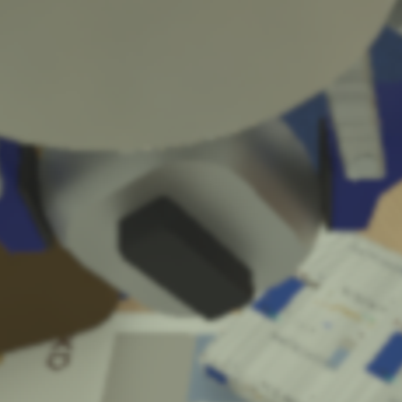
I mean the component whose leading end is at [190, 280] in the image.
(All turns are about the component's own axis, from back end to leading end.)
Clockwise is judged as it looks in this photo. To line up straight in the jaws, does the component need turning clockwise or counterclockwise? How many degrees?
clockwise, 31 degrees

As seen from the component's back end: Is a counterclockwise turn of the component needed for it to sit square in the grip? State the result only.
yes
